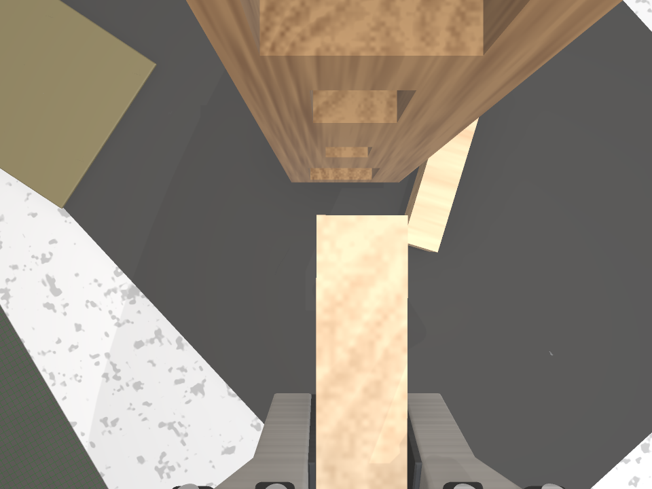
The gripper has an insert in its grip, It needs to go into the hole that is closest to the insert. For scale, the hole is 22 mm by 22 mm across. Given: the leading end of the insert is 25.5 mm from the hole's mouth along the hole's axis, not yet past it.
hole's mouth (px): [358, 108]
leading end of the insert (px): [358, 217]
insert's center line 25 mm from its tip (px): [358, 323]
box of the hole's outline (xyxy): [309, 90, 416, 122]
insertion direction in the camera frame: [0.00, -1.00, -0.01]
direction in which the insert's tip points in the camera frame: [0.00, -1.00, -0.01]
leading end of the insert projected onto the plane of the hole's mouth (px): [358, 109]
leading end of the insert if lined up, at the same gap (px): [358, 217]

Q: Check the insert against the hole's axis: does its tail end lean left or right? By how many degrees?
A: 0 deg

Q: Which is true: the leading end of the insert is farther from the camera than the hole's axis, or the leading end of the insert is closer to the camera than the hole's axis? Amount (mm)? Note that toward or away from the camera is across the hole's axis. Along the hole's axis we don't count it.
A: 1 mm farther

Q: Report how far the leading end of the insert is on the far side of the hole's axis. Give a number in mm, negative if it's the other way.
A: 1

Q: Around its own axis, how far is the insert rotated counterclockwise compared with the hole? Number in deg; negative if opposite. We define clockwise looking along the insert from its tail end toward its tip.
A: 0
